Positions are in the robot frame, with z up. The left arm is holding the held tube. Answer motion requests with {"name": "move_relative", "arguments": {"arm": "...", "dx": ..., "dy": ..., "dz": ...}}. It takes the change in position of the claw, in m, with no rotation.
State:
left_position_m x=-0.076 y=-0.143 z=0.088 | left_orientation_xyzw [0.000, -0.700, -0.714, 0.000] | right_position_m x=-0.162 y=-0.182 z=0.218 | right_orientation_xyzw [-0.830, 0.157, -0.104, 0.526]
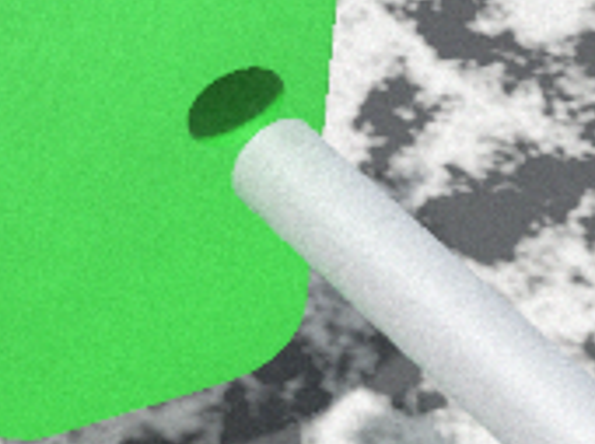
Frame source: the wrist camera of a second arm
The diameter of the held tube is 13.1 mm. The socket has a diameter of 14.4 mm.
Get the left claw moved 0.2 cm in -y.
{"name": "move_relative", "arguments": {"arm": "left", "dx": 0.000, "dy": -0.002, "dz": 0.000}}
